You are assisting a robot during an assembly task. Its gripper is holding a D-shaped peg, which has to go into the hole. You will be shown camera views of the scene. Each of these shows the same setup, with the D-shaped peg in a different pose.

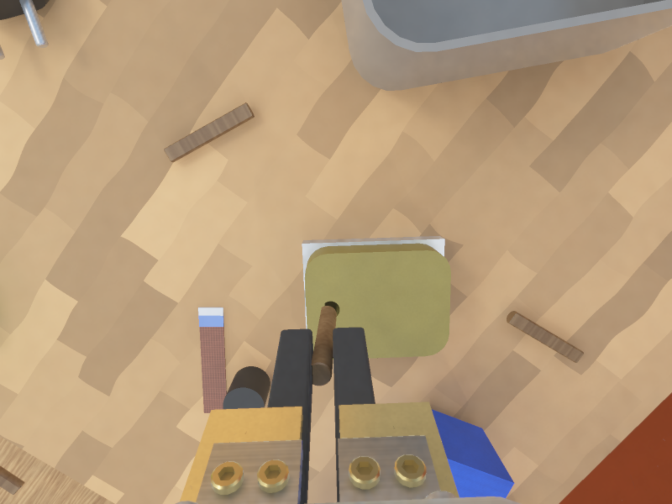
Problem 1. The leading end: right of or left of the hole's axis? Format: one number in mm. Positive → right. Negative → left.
-1.4
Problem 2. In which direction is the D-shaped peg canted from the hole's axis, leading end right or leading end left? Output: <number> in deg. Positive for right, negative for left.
+3
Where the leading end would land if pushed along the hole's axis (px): (327, 293)

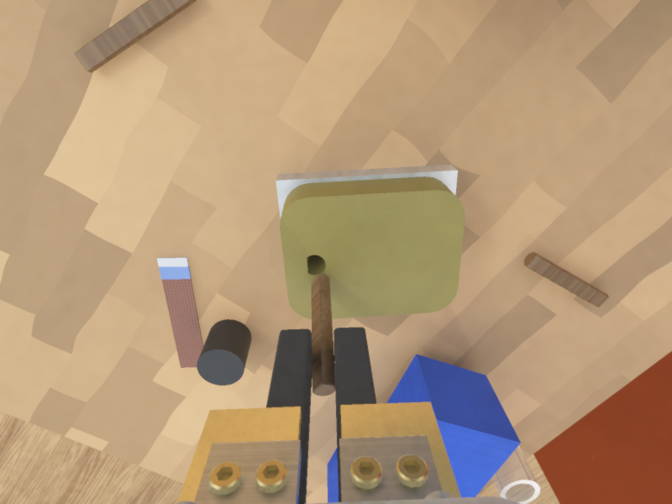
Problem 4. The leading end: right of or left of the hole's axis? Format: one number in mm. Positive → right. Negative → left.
+2.0
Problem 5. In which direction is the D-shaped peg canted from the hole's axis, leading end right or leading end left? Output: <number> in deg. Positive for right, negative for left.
-2
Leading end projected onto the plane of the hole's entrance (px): (319, 278)

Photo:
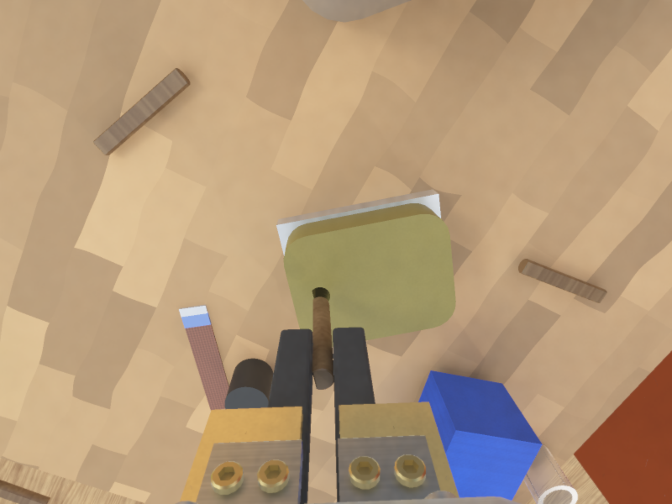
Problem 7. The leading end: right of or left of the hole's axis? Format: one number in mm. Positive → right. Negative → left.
0.0
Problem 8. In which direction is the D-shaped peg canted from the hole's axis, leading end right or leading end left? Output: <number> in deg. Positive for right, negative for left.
0
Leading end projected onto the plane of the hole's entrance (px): (319, 296)

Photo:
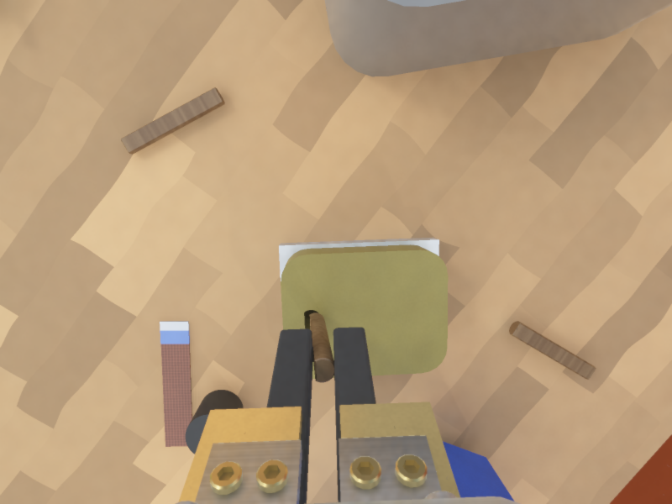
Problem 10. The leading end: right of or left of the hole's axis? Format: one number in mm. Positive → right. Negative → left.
+1.6
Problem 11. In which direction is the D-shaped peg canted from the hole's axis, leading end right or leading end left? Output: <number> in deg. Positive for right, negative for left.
-3
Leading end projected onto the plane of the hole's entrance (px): (315, 320)

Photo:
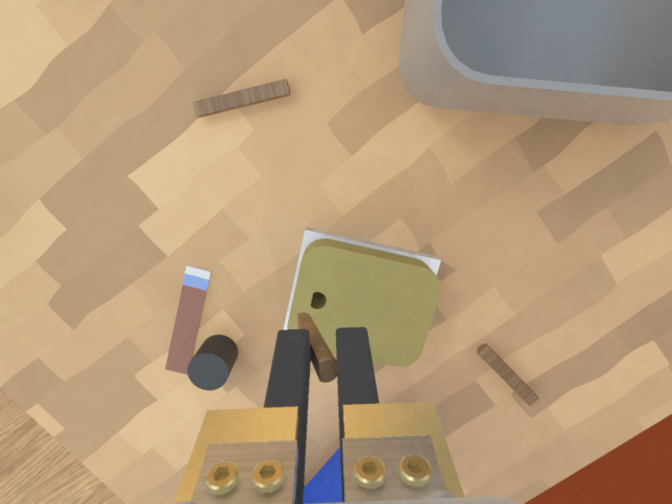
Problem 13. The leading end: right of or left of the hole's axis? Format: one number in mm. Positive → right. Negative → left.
-4.7
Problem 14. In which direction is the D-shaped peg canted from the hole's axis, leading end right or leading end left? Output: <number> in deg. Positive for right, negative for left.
-12
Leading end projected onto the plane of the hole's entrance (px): (307, 295)

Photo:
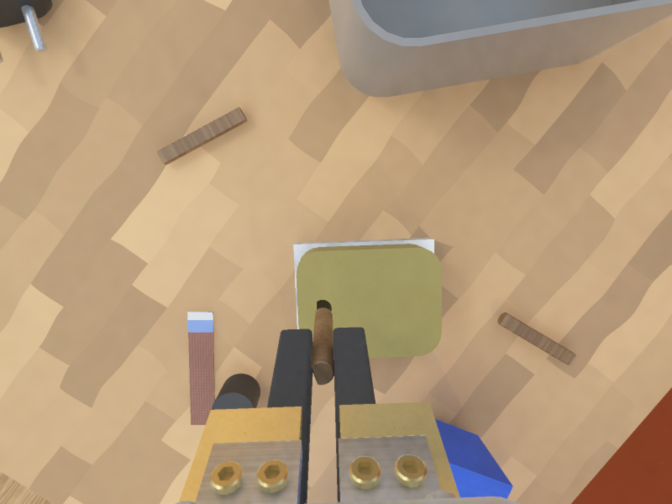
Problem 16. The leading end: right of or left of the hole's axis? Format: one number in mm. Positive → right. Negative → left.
0.0
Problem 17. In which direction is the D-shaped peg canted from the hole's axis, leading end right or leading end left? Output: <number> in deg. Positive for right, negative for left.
+2
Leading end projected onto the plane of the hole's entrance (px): (322, 300)

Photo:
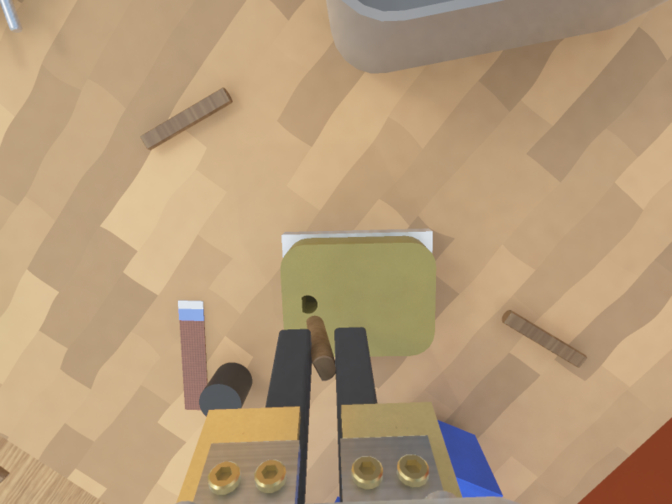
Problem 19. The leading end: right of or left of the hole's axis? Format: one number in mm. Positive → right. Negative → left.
+4.6
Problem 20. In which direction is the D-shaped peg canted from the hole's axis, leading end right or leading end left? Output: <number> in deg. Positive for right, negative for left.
-7
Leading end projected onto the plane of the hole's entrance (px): (318, 308)

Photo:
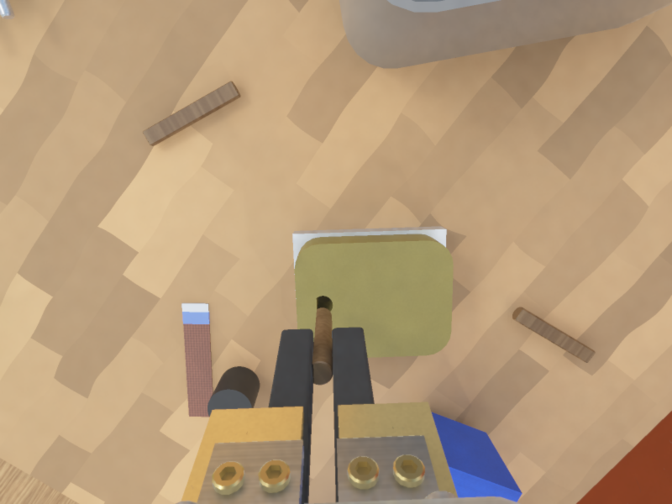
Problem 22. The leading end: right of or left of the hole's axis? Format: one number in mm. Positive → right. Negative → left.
0.0
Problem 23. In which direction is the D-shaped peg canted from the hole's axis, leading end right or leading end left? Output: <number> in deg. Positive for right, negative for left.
0
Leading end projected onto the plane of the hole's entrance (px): (322, 305)
